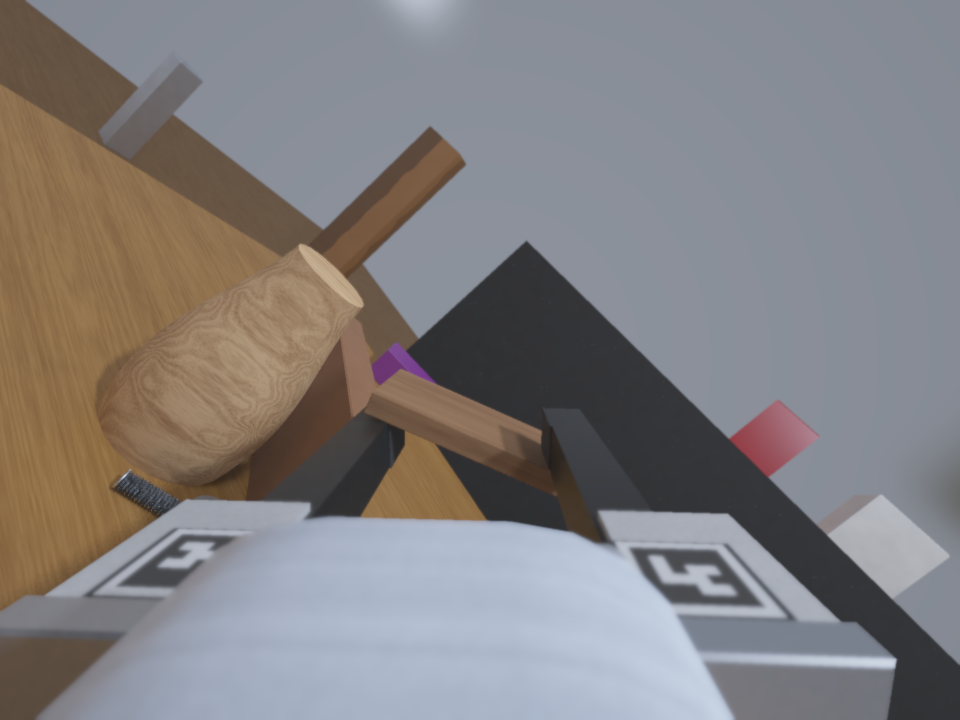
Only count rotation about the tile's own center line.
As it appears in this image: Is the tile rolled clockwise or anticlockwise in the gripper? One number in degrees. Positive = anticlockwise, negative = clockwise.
-23
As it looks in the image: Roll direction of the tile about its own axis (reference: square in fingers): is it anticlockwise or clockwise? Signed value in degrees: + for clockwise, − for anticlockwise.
23
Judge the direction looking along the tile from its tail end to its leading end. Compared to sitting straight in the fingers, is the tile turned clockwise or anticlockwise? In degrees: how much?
23° clockwise
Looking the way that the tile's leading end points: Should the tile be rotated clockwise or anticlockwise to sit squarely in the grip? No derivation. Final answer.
anticlockwise
